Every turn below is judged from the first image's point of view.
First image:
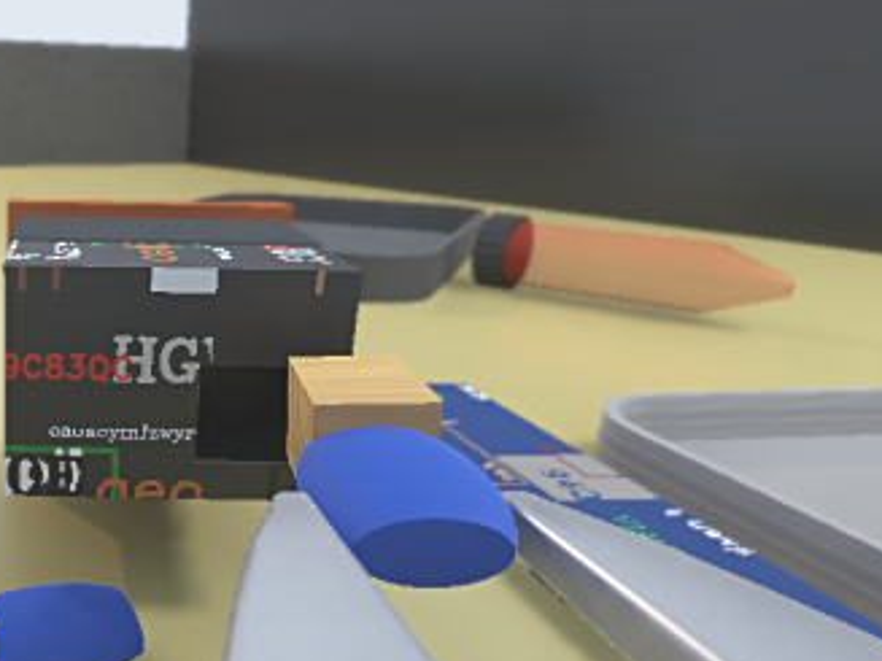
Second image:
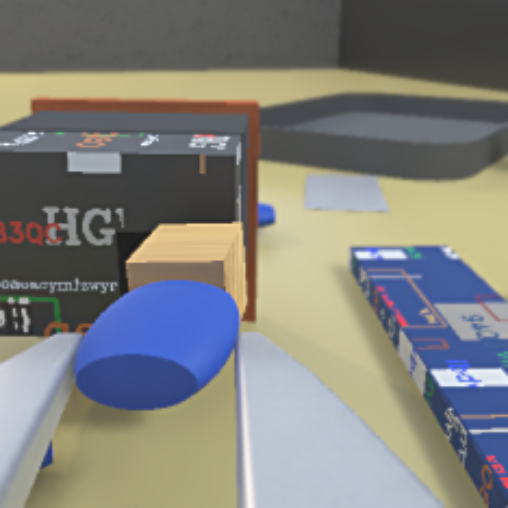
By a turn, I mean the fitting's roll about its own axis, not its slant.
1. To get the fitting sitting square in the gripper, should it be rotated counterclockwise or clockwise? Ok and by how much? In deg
4° clockwise

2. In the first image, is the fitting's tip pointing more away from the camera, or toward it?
away
